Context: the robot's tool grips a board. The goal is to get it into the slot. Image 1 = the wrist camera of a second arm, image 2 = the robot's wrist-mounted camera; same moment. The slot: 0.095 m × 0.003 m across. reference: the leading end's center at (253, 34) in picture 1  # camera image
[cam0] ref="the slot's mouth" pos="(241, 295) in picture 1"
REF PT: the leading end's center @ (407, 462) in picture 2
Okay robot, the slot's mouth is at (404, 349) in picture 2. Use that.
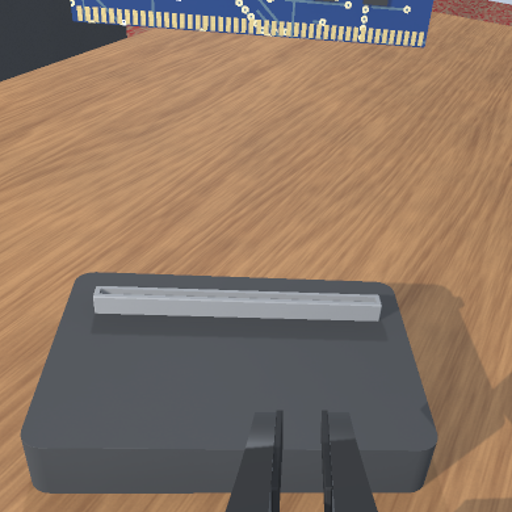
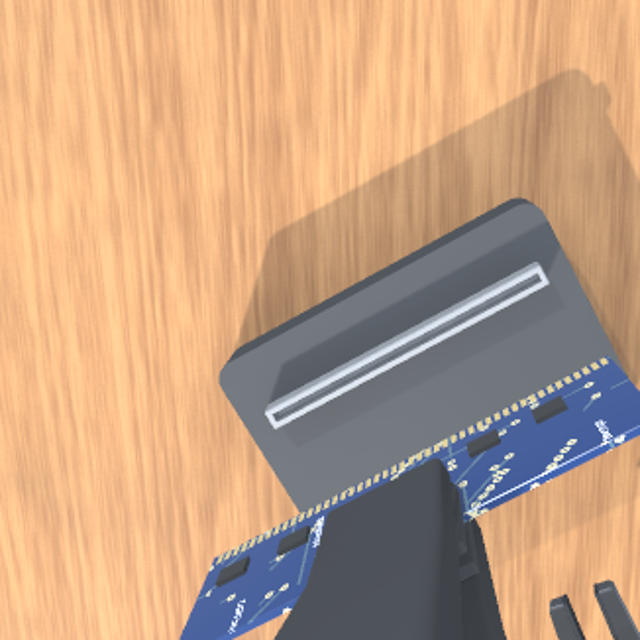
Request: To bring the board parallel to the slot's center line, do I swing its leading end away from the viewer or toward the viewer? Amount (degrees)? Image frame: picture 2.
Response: 0°

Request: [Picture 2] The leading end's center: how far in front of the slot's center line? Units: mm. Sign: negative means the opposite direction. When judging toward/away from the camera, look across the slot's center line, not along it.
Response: 0.3

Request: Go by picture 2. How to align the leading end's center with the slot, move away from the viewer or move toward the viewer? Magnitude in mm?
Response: 0.3 mm away

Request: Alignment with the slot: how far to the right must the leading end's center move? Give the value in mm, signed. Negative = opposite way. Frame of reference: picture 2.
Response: -0.6

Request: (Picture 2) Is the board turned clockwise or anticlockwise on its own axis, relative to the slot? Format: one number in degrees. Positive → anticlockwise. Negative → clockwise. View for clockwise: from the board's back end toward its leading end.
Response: 0
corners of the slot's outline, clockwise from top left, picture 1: (103, 288), (372, 297), (373, 302), (102, 293)
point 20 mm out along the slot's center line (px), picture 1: (242, 245)
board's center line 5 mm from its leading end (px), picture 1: (254, 14)
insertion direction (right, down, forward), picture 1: [-0.09, 0.79, 0.60]
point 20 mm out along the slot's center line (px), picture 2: (404, 368)
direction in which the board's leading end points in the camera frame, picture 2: [0.00, -0.22, 0.98]
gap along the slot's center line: 86.1 mm
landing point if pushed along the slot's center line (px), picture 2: (406, 348)
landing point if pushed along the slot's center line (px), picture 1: (242, 295)
